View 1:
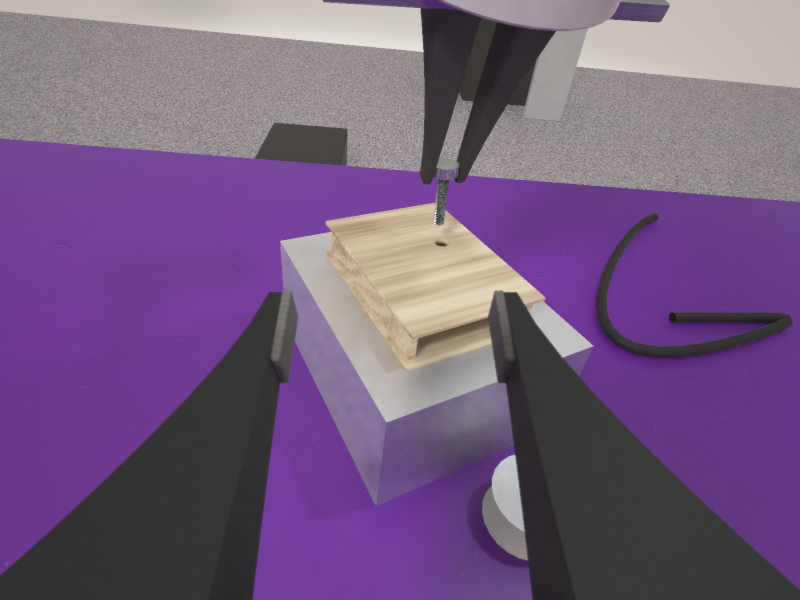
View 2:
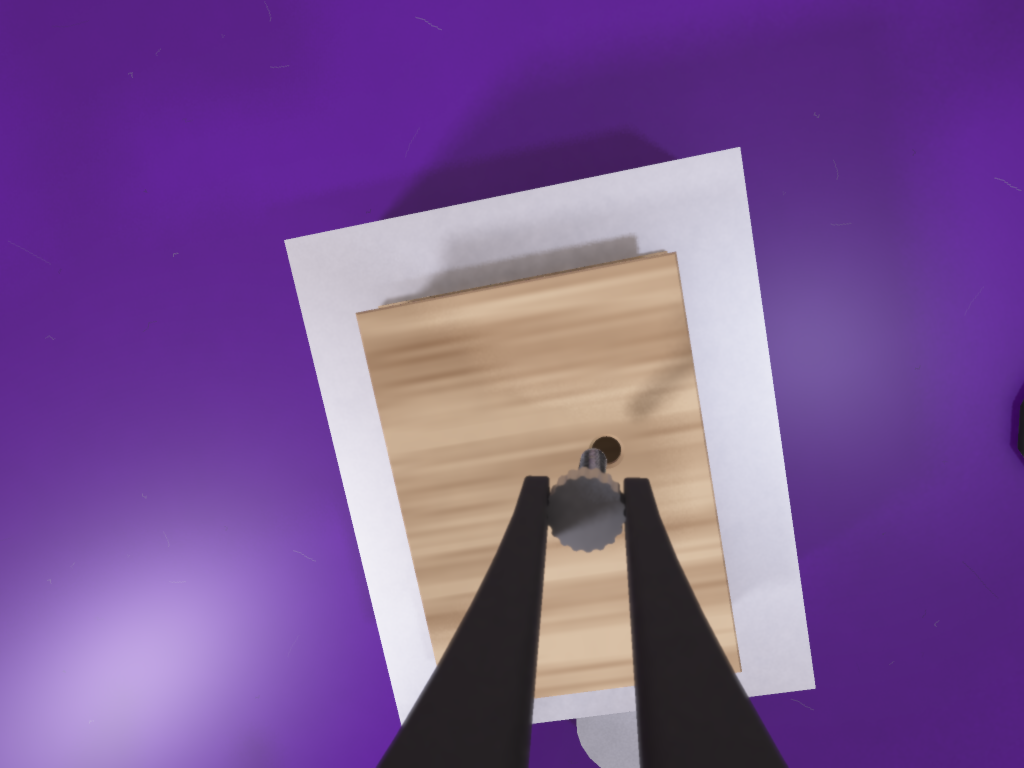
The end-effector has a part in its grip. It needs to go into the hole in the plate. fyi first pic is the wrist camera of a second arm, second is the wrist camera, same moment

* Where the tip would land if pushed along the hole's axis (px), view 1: [435, 241]
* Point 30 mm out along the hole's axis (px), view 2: [610, 502]
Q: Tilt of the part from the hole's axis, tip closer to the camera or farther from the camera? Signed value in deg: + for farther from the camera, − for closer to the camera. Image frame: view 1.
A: +1.3
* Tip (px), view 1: [438, 222]
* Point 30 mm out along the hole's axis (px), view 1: [451, 183]
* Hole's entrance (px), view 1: [441, 242]
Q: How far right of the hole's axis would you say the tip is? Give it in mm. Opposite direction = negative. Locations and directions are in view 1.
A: -2.8
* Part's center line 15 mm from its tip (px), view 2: [589, 486]
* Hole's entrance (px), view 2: [606, 451]
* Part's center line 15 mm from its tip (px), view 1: [442, 193]
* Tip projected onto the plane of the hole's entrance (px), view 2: [593, 446]
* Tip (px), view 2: [593, 460]
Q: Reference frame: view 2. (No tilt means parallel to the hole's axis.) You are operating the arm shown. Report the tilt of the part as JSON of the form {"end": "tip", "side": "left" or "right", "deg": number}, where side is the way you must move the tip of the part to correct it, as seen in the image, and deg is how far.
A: {"end": "tip", "side": "left", "deg": 2.8}
